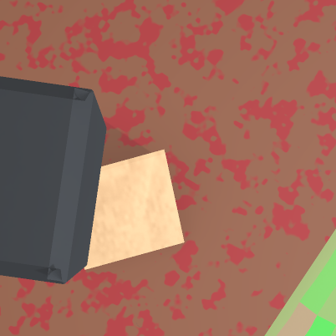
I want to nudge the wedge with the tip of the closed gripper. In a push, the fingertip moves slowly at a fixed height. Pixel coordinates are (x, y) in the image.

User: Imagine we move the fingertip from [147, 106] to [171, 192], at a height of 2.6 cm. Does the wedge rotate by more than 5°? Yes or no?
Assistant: Yes

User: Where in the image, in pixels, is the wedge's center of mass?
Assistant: [119, 201]
